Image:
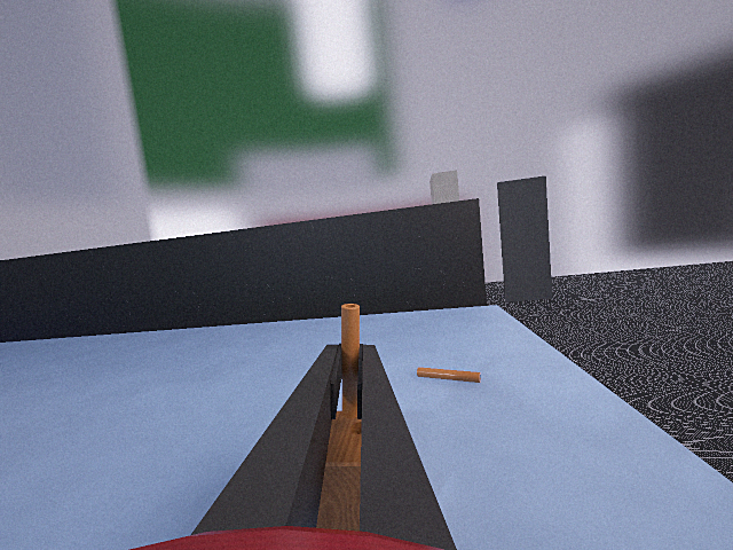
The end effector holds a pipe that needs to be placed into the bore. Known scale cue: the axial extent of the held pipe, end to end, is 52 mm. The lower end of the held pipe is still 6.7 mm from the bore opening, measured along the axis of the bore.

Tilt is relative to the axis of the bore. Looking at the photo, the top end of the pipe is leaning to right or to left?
right

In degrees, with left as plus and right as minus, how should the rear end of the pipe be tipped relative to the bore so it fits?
+6°

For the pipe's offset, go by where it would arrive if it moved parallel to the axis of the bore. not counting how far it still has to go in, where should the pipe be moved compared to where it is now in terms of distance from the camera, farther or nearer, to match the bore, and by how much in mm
nearer, 2.0 mm

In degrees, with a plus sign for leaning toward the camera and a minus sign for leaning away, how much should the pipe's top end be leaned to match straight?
-5°

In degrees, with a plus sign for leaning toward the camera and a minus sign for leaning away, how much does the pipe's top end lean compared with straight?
+5°
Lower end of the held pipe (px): [350, 413]
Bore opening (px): [360, 427]
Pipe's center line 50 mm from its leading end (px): [350, 310]
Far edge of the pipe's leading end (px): [350, 408]
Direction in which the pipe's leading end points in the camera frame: [-0.01, 0.99, 0.17]
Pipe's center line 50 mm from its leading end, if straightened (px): [337, 309]
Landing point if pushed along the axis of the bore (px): [352, 426]
